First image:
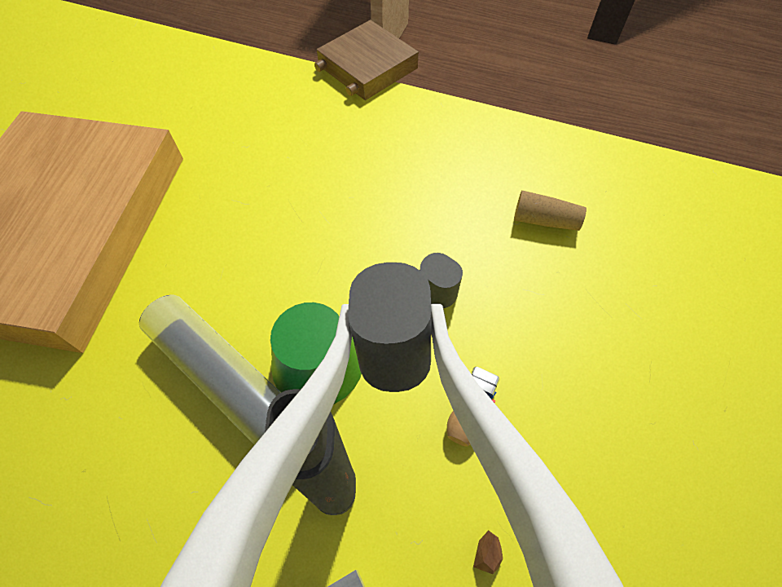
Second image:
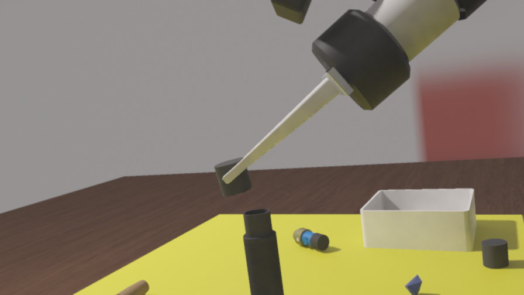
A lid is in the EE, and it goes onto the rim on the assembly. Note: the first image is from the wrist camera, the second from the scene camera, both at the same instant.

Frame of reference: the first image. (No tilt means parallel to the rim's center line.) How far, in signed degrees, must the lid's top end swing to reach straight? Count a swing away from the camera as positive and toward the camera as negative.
-9°
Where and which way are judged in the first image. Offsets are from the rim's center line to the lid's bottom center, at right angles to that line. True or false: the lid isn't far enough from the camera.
False
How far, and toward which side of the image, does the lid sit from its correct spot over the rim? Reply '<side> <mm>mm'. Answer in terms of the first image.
right 33.7mm
